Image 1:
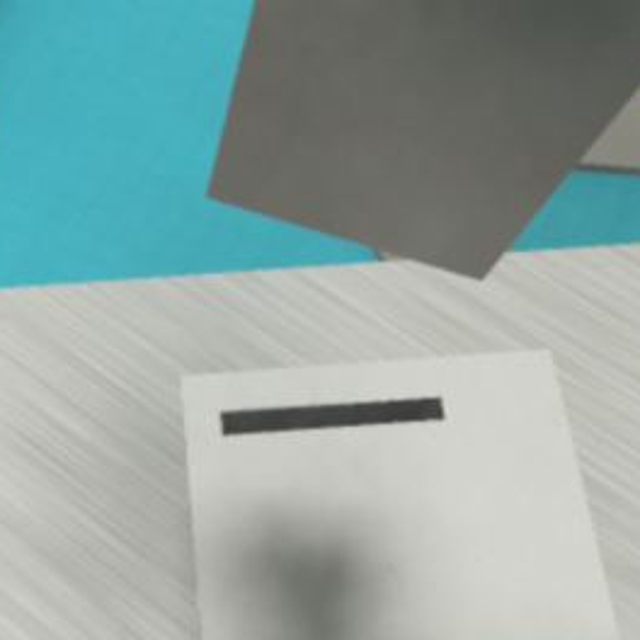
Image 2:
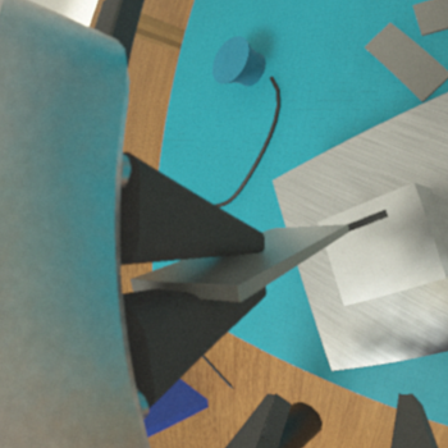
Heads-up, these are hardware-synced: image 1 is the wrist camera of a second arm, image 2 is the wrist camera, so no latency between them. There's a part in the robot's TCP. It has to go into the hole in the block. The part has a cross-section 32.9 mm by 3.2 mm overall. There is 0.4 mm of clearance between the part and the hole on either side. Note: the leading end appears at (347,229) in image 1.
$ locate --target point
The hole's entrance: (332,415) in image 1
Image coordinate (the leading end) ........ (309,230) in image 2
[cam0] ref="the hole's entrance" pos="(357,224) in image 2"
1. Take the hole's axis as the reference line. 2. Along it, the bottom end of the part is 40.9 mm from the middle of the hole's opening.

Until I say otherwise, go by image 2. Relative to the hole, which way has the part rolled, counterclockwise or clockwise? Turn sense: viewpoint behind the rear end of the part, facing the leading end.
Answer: Clockwise

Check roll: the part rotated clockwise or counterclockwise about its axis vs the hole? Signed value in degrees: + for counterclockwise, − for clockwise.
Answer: -17

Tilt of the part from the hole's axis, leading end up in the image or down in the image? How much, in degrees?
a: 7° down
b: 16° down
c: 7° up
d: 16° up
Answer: c

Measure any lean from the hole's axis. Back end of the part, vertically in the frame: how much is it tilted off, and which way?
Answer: 7°, down

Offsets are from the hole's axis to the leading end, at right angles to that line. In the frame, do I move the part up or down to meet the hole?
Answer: up

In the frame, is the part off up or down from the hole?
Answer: down

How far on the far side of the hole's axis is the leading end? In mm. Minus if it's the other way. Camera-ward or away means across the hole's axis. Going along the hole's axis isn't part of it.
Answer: 2.4

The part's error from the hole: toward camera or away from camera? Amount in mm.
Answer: Away from camera, 2.4 mm.

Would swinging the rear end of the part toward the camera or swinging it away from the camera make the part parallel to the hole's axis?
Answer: Away
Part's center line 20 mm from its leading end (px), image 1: (406,112)
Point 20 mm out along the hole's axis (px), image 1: (348,336)
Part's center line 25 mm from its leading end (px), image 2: (282,242)
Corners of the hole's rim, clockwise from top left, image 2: (329,231), (385,209), (388,216), (331,238)
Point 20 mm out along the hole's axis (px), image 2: (339,225)
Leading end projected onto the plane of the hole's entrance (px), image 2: (353,226)
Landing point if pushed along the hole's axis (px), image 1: (315,417)
